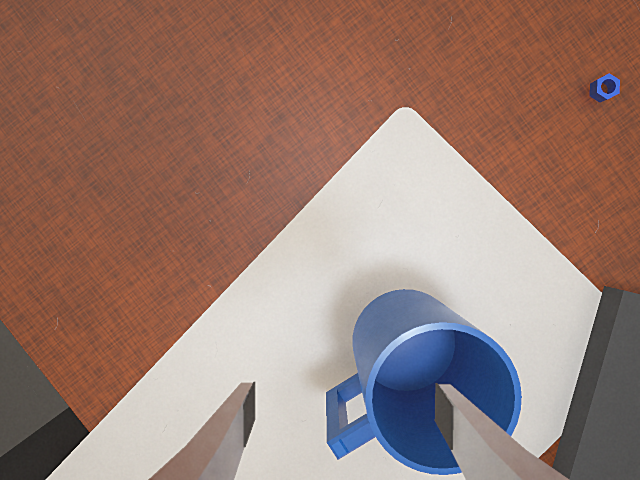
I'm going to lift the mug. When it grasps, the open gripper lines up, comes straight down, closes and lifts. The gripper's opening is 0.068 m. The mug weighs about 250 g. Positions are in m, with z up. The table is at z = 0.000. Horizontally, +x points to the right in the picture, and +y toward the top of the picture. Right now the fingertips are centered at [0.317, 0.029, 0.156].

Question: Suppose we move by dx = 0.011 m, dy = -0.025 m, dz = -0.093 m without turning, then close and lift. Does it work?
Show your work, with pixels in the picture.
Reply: Open fingertips: [299, 373] and [410, 374]
Their height above the table: 0.063 m
Way in: clear.
The fingers overlap it by 0.037 m from their tips.
Width at the pads: 0.004 m
Once gripped, the pads press on it about 10° from head-on.
Weight: about 250 g
Center of mass: [410, 365], 0.033 m horizontally from the middle of where it's gripped
The pads can hold that.
Answer: Yes

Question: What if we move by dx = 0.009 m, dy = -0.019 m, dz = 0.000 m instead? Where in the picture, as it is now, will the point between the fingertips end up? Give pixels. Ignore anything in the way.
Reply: [368, 448]

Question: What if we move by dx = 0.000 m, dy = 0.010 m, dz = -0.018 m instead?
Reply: [343, 358]

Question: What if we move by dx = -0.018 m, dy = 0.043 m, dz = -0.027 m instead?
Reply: [302, 278]

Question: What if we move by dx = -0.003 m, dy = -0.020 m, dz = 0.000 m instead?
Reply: [338, 451]
